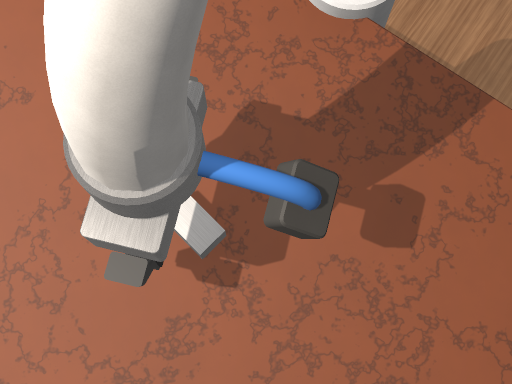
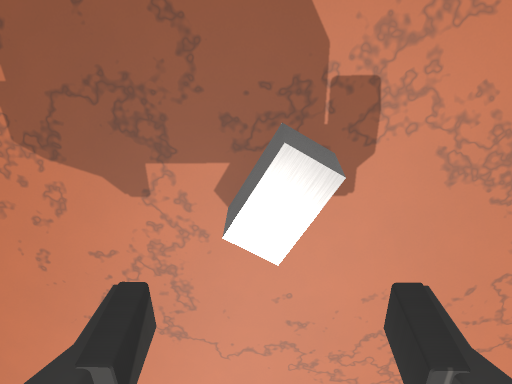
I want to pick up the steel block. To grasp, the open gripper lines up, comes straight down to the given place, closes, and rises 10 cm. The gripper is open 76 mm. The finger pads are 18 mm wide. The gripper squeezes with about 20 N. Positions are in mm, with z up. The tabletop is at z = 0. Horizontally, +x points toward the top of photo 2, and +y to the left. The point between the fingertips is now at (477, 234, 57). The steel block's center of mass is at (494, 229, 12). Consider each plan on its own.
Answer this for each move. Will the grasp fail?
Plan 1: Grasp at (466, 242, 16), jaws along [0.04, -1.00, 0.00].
Yes
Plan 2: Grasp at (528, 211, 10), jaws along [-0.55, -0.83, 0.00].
Yes
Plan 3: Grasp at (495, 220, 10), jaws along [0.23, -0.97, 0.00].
No
